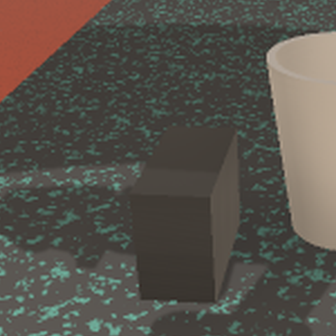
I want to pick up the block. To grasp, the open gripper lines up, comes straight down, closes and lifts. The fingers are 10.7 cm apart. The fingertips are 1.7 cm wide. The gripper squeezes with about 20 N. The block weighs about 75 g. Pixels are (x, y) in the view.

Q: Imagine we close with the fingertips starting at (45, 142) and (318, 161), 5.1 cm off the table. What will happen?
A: The fingers miss it, and close on air.
